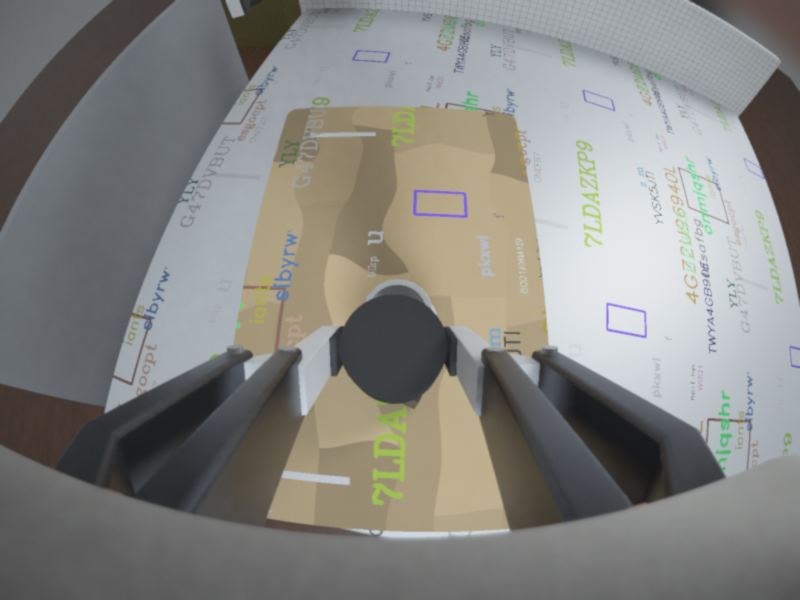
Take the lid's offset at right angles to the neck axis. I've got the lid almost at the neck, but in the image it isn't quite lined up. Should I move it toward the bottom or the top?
top

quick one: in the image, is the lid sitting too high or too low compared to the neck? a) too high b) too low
b

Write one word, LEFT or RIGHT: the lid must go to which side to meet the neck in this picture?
RIGHT

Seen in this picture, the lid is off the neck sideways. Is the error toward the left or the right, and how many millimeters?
Toward the left, 1 mm
